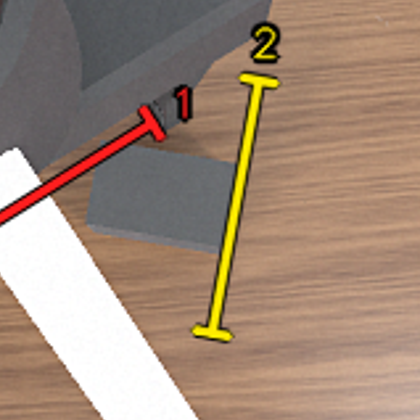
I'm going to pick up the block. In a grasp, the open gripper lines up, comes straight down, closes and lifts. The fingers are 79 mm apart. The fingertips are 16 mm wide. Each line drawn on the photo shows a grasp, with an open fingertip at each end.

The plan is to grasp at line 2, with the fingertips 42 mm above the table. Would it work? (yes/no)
no
